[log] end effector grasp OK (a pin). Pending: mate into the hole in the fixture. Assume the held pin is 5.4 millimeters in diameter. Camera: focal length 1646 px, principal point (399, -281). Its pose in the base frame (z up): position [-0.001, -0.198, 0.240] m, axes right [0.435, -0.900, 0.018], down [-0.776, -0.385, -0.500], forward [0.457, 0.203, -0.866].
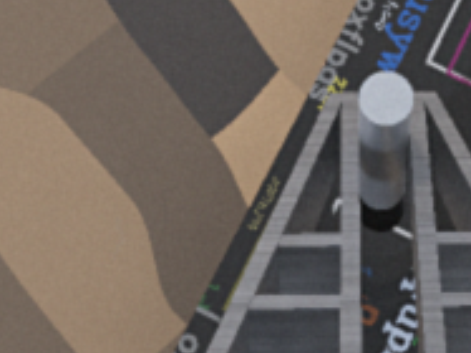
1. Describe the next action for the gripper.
It's lined up and straight, so slide it straight in.
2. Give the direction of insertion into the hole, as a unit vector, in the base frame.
[0.00, 0.00, -1.00]
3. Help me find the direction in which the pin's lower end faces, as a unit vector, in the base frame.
[0.00, 0.01, -1.00]
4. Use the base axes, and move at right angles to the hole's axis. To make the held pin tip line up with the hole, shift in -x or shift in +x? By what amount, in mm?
0.1 mm +x
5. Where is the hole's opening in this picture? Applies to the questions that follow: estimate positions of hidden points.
(380, 207)
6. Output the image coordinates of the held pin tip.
(381, 186)
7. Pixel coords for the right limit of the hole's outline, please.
(404, 207)
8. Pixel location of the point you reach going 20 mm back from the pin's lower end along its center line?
(383, 138)
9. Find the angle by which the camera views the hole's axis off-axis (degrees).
13
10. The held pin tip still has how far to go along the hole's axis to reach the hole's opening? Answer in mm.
Hard to tell from nearly end-on: about 0 to 15 mm. A side view would help.
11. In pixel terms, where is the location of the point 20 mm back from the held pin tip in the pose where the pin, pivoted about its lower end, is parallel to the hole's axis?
(382, 138)
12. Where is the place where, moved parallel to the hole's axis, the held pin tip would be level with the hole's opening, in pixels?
(380, 208)
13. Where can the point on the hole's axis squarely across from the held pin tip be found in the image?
(381, 185)
